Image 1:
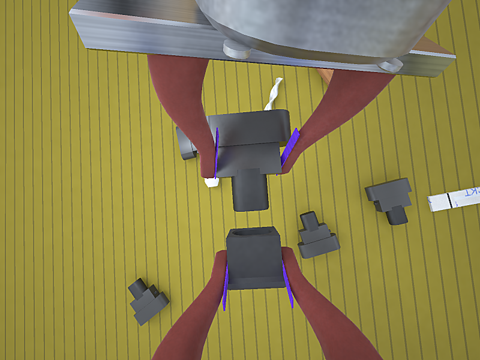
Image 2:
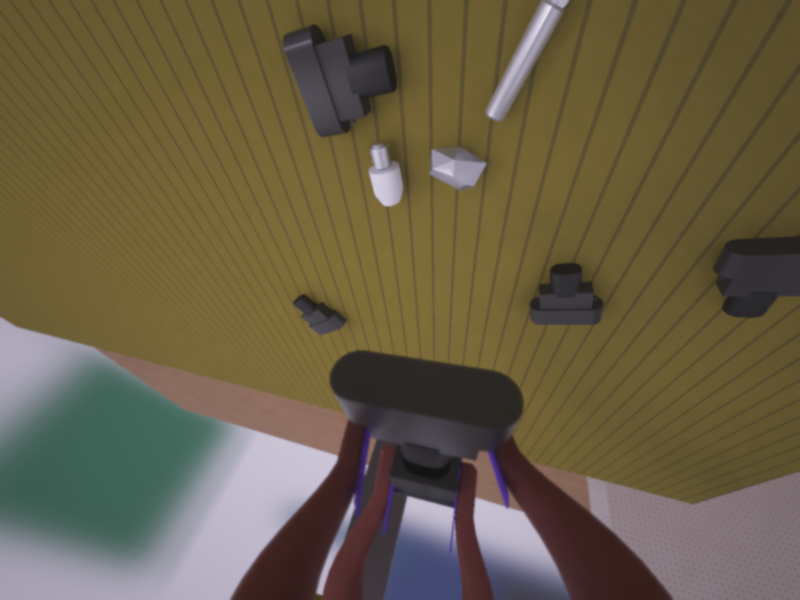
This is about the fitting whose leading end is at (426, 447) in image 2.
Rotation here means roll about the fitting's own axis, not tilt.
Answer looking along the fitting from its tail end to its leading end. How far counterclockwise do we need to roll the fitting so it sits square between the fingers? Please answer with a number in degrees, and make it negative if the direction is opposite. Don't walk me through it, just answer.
+15
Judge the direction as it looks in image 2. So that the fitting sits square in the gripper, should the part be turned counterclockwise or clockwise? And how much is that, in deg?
15° counterclockwise
